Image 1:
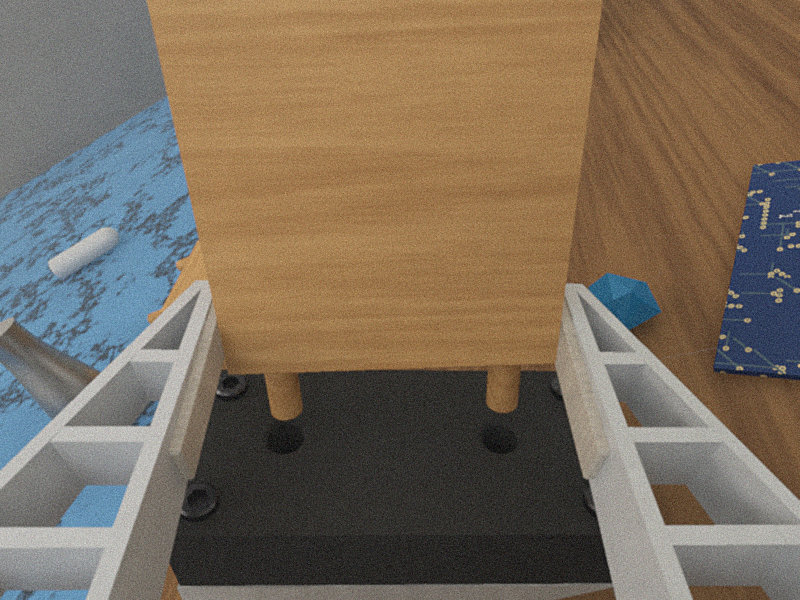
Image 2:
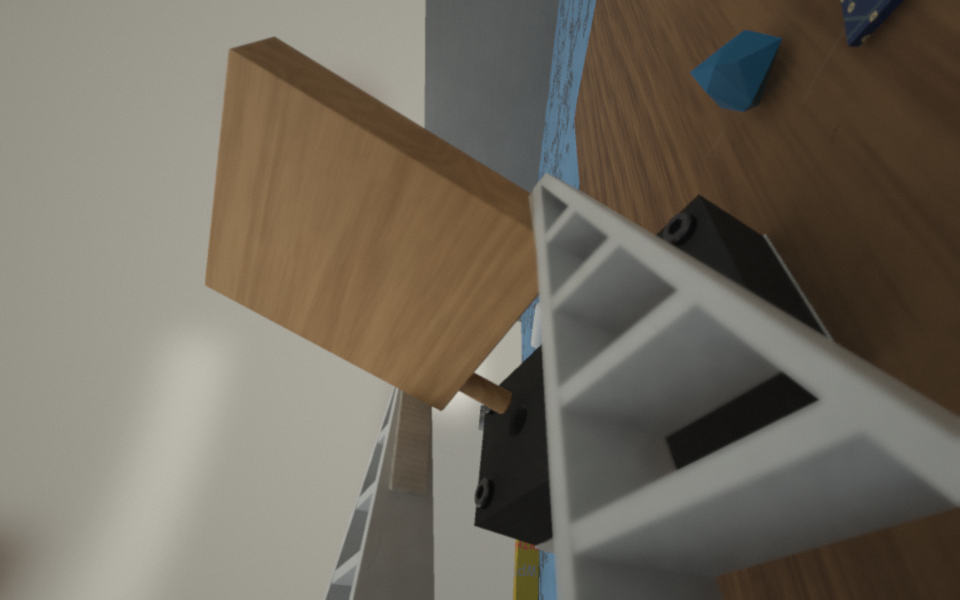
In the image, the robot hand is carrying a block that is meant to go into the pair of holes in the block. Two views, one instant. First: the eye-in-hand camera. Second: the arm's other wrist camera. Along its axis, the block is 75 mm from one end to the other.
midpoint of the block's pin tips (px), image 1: (394, 408)
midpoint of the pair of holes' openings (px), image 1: (393, 436)
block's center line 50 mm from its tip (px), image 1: (382, 139)
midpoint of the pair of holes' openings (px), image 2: (568, 378)
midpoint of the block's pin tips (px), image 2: (552, 358)
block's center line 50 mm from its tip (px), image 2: (345, 241)
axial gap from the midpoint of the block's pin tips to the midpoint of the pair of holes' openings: 4.1 mm
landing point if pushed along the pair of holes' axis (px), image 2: (568, 366)
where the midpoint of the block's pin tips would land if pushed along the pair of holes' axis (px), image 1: (394, 422)

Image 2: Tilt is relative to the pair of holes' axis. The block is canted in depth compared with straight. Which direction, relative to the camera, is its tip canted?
Toward the camera

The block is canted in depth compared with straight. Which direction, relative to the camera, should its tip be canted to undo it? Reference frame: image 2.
Away from the camera

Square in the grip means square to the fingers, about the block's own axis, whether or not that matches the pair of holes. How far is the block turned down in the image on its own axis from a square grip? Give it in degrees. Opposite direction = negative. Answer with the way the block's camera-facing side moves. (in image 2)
0

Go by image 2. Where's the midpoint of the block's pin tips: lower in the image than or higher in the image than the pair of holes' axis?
higher

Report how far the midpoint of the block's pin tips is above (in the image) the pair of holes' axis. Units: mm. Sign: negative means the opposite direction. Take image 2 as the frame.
2.4

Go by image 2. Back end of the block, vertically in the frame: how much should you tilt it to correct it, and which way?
5°, down

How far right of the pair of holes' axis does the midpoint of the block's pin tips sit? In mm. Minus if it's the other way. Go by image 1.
0.1

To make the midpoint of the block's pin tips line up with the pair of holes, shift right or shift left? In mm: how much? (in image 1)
left, 0.1 mm

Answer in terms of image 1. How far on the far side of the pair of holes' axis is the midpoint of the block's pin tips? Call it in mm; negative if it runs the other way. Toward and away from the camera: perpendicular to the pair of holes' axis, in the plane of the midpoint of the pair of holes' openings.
3.3

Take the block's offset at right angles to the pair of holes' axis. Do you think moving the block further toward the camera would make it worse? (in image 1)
No
